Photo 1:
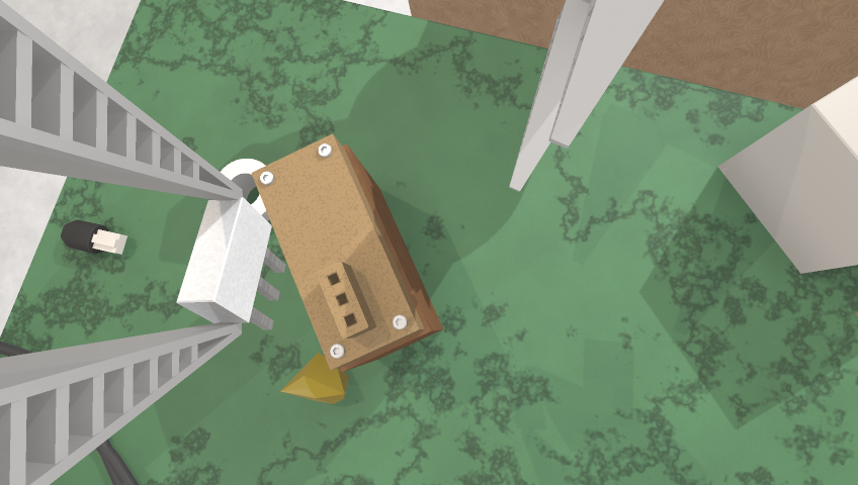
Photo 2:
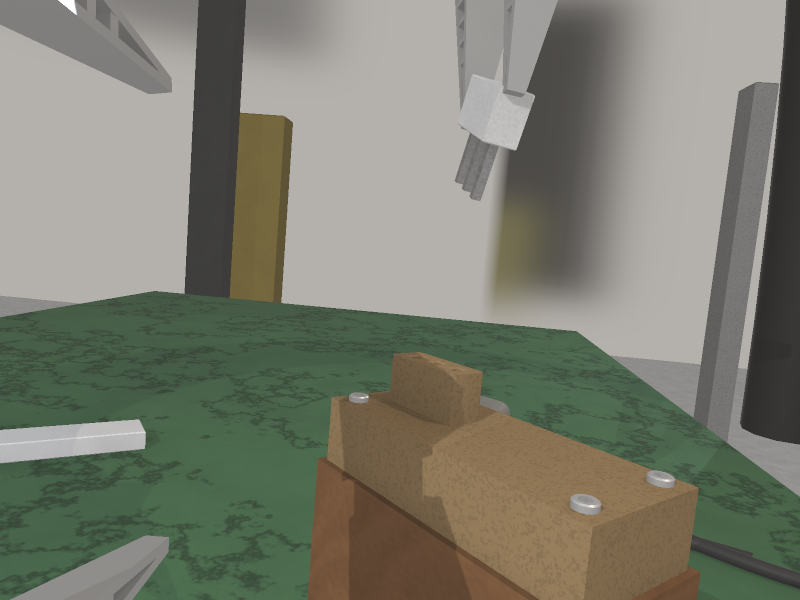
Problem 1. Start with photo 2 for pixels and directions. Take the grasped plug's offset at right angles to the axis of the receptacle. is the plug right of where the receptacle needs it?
yes

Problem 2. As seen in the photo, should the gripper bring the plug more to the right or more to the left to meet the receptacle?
It should bring it more to the left.

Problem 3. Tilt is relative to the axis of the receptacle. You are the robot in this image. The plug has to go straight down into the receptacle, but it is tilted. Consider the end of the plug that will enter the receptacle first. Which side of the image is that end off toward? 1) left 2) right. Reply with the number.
1

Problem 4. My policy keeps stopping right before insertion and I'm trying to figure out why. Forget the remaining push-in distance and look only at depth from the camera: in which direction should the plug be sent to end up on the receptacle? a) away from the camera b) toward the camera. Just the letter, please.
b

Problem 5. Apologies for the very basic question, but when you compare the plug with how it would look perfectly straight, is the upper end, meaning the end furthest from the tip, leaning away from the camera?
No

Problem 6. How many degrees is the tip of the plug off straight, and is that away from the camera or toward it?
16°, away from the camera

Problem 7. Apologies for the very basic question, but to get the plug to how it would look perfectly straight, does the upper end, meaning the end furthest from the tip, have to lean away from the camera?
Yes
